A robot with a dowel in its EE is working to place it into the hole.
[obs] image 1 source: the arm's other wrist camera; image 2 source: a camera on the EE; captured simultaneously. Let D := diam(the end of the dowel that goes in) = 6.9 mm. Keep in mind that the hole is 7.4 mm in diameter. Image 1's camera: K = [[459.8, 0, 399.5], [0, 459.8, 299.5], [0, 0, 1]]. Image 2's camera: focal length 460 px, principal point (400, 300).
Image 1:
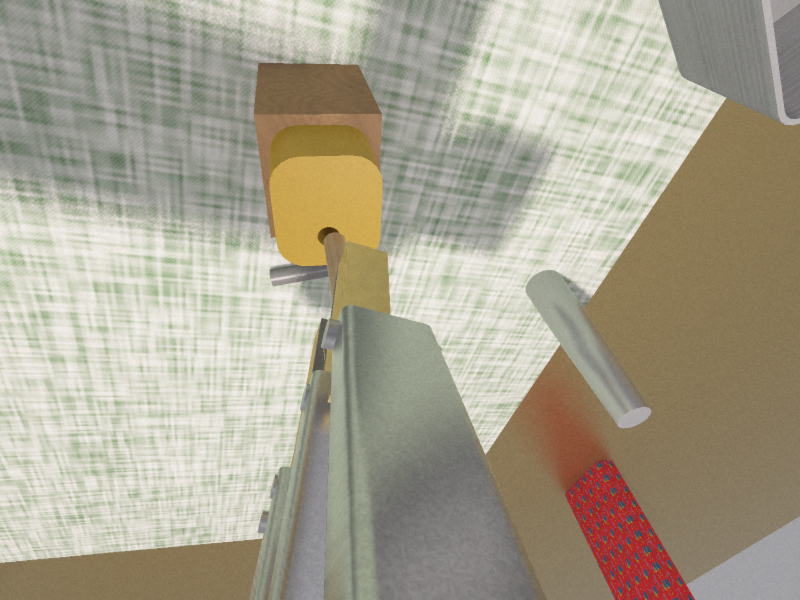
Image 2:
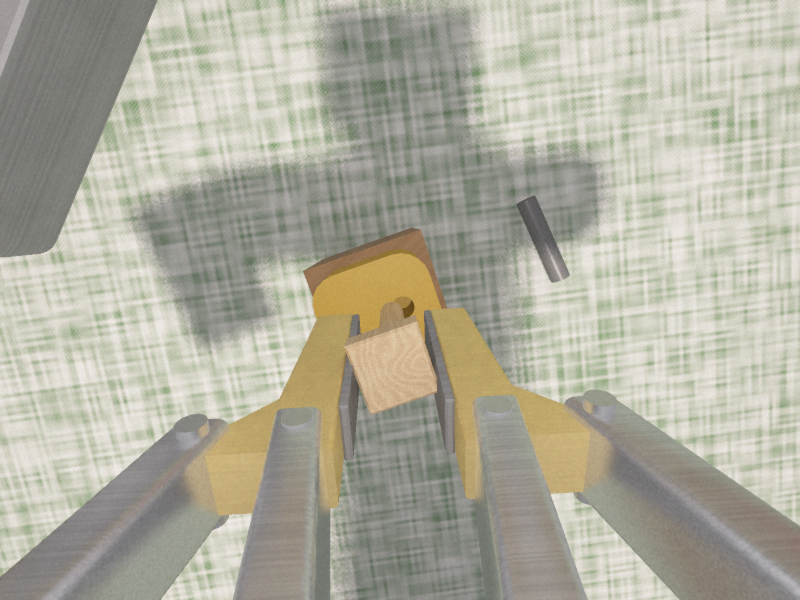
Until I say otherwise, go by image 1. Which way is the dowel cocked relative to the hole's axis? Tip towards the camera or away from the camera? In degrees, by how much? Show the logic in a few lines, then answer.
If it were straight, the dowel would be seen about 34° from end-on
It's seen about 34° from end-on
Its tail end leans 34 - 34 = 0°
Answer: 0°
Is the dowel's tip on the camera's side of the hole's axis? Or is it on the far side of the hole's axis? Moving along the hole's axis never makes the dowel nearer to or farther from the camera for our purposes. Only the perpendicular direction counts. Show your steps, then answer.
Tip at (334, 241), hole at (328, 236)
Gap along the axis ≈ 8.8 mm
Pushed straight in, it lands at (332, 226)
Its miss has a component of 9.0 px towards the camera
Scale that way ≈ 2.58 px/mm
Offset = 9.0 / 2.58 = 3.5 mm
Answer: Camera's side
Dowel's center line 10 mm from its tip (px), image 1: (338, 260)
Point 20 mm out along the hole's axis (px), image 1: (334, 273)
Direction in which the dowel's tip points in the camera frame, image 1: [-0.20, -0.64, 0.74]
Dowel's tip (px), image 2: (391, 312)
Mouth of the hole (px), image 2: (403, 307)
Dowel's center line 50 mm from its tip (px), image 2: (393, 361)
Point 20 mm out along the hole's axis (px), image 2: (405, 320)
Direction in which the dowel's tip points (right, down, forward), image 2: [-0.02, -0.17, 0.99]
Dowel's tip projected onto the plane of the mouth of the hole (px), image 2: (391, 307)
